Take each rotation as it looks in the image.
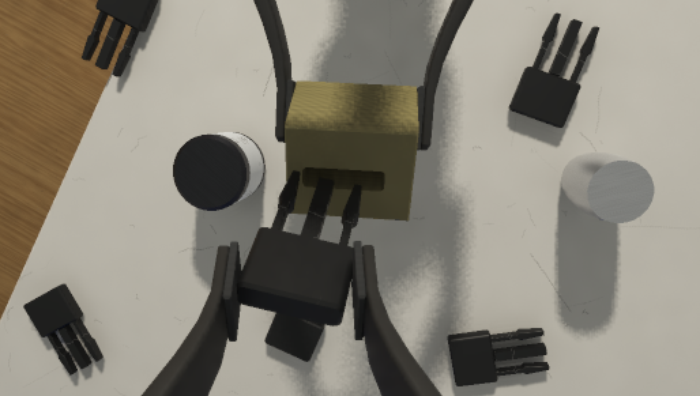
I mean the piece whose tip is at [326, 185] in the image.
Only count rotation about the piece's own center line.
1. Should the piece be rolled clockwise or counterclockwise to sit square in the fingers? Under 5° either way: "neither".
counterclockwise
